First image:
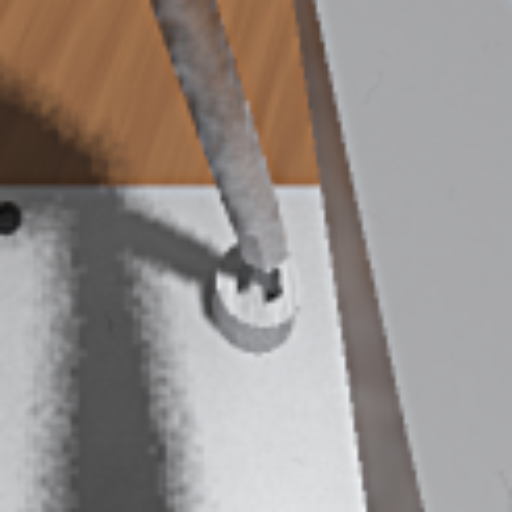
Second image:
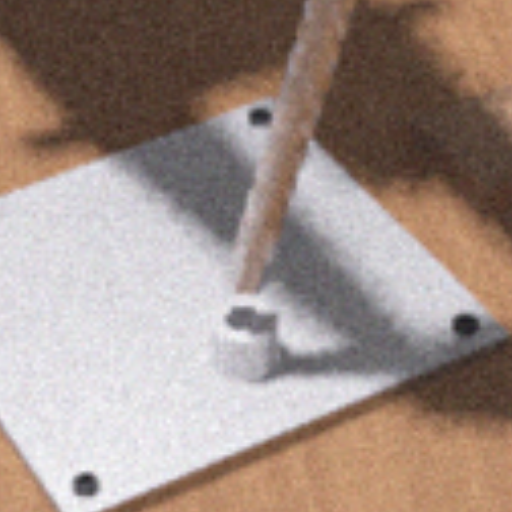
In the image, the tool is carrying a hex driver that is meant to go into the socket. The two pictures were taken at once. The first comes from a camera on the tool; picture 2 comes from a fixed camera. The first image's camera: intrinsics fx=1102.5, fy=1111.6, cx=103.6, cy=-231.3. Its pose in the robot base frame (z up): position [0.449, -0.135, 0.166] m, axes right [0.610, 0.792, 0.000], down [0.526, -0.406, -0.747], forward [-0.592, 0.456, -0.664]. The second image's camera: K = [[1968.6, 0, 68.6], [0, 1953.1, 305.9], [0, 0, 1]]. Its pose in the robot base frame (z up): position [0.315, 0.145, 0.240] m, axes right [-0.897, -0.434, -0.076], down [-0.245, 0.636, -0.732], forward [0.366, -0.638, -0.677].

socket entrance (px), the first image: [259, 281]
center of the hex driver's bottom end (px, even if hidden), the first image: [266, 249]
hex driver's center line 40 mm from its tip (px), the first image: [205, 68]
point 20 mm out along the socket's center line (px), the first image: [274, 210]
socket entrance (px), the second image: [243, 318]
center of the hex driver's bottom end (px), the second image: [243, 286]
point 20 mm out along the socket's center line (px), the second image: [241, 229]
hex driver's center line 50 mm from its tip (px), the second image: [322, 29]
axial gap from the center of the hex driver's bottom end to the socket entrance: 8.1 mm
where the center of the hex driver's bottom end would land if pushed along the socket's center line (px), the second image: [244, 321]
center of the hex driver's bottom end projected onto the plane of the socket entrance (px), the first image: [260, 276]
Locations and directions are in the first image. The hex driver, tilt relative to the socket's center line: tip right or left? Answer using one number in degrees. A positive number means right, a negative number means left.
15
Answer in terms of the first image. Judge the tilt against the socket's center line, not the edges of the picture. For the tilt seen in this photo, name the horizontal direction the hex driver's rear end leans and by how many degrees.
Left, 15°
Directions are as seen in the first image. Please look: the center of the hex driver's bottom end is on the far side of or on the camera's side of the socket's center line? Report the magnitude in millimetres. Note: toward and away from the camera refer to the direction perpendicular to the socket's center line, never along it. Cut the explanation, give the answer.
far side, 0.7 mm
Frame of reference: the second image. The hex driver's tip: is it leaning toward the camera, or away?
toward
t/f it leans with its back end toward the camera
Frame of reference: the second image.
false
